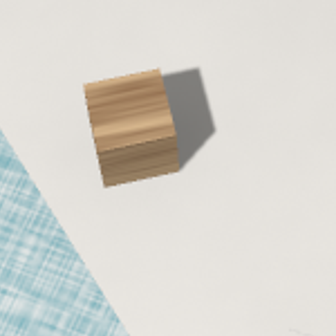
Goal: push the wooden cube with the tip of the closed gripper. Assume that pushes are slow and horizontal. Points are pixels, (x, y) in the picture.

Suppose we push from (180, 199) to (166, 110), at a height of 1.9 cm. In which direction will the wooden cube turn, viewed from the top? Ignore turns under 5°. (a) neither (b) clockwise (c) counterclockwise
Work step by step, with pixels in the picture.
In the picture, it goes mostly up.
The center of mass is at (131, 128). Projected to the push's height, it's at (130, 116).
The push's line passes right of the center of mass.
Pushing up, right of the center of mass, turns it counterclockwise.
Answer: c
